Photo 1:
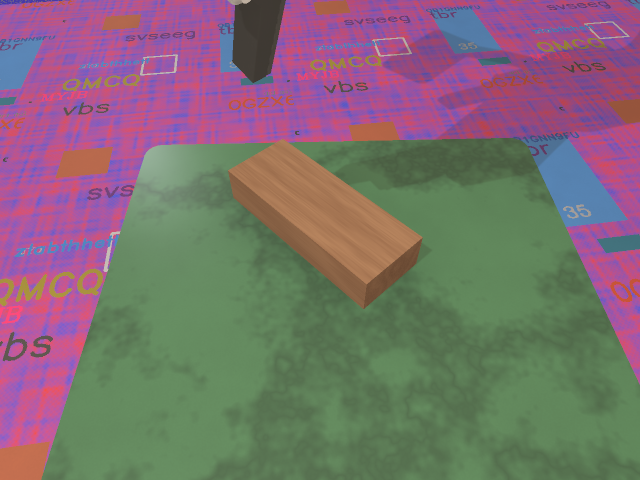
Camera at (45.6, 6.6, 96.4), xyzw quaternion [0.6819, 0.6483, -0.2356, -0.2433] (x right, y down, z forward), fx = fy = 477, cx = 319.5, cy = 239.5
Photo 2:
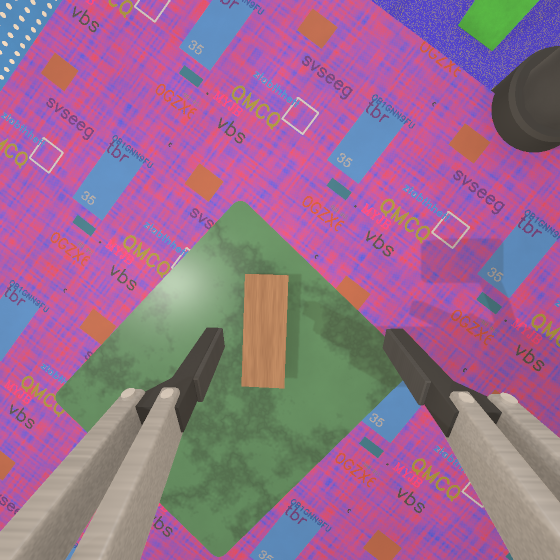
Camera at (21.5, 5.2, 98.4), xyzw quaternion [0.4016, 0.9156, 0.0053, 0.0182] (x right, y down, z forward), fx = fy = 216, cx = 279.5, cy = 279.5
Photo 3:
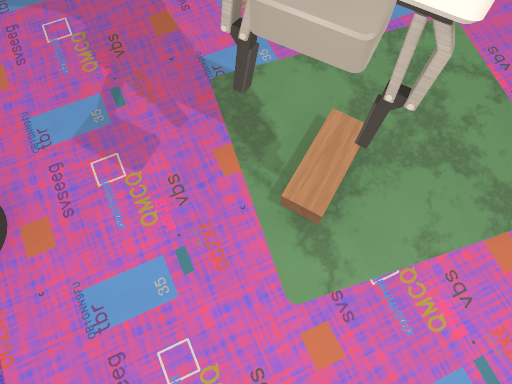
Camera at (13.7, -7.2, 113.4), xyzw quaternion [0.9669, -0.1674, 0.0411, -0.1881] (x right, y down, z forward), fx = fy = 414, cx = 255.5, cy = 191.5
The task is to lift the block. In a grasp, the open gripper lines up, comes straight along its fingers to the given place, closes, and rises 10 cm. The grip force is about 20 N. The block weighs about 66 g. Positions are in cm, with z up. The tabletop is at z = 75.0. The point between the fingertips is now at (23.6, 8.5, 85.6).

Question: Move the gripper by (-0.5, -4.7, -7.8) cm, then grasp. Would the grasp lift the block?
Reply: No

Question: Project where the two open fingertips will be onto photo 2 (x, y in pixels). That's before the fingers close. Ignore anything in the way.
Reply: (214, 277) and (313, 277)

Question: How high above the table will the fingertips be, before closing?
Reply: 2.8 cm

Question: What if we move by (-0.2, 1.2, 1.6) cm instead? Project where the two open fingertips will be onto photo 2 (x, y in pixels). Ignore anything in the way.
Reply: (235, 359) and (418, 360)

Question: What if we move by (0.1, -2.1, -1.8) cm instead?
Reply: (208, 309) and (347, 309)

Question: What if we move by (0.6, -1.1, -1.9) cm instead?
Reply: (214, 324) and (353, 324)

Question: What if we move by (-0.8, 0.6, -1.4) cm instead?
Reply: (244, 328) and (388, 329)

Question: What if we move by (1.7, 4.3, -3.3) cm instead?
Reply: (262, 379) and (390, 380)

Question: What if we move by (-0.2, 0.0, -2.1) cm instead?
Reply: (235, 325) and (372, 326)

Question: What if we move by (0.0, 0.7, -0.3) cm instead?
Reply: (234, 343) and (390, 344)
